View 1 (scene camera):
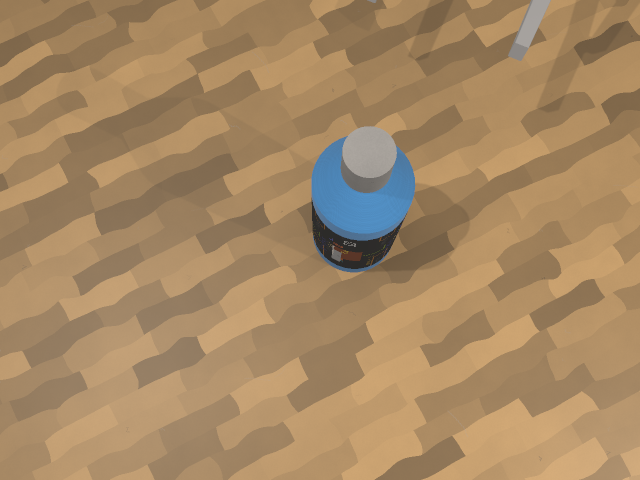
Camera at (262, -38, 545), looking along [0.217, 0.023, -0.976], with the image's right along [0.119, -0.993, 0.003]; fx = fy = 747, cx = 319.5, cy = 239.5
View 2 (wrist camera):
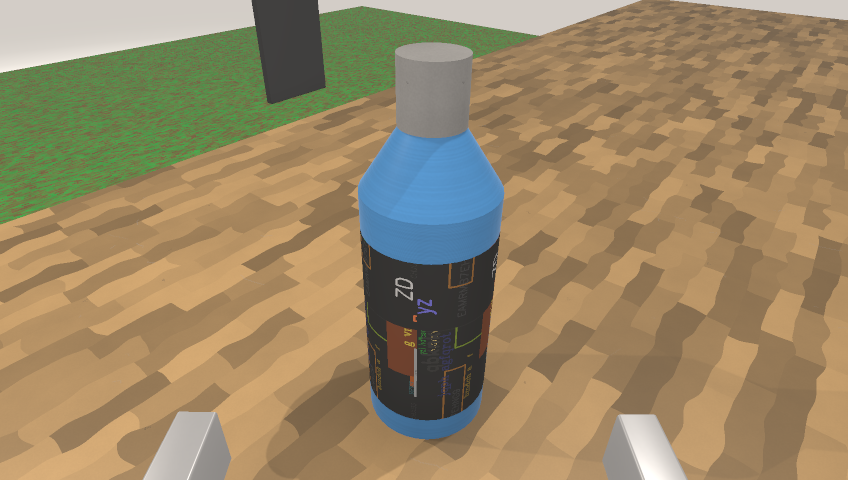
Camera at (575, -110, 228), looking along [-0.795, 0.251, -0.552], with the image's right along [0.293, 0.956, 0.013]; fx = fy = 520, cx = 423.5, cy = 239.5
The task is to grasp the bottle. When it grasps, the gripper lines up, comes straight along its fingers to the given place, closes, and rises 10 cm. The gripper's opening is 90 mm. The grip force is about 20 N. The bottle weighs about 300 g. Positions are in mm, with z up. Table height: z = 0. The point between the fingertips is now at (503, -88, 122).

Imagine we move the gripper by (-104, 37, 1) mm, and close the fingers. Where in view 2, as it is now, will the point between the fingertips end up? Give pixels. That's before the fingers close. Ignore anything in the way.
(431, 201)

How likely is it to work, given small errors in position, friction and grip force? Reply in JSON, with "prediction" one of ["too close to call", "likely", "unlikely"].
{"prediction": "likely"}

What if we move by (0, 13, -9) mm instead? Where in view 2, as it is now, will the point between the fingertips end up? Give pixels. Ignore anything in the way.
(466, 448)

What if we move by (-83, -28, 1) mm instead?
(272, 256)

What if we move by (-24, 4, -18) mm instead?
(407, 402)
